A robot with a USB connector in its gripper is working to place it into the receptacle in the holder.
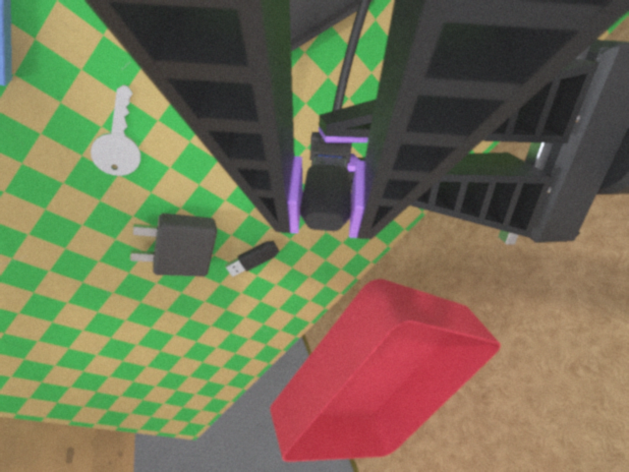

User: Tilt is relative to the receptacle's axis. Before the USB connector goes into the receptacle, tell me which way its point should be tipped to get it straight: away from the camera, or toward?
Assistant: Away
